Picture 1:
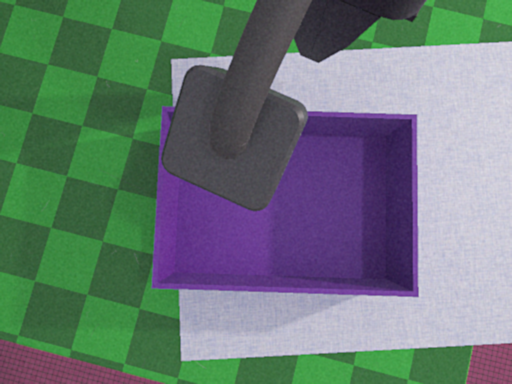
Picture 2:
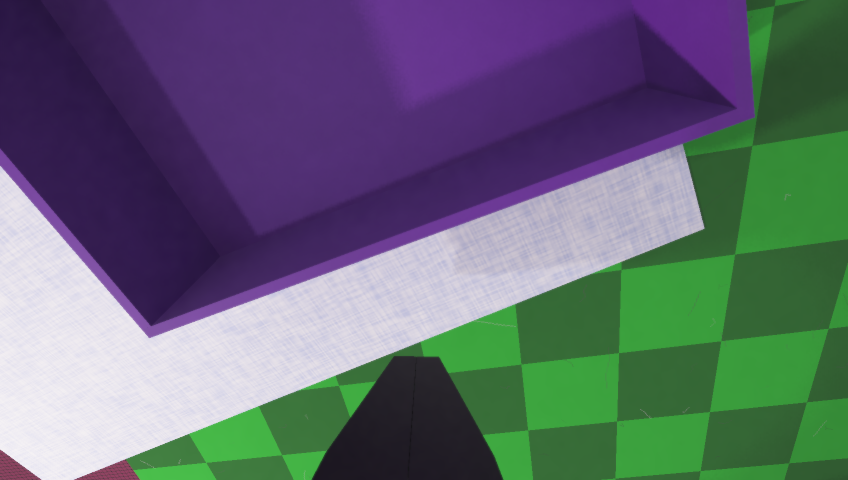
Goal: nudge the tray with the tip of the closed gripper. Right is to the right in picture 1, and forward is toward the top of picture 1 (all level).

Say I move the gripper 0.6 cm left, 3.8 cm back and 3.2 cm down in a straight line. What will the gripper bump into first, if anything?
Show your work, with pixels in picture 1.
Path of the gripper's tip: [311, 54] to [298, 115]
Height above the table: 5.4 cm to 2.2 cm
After 4.3 cm, a finger hits the tray at [321, 111].
Answer: The tray
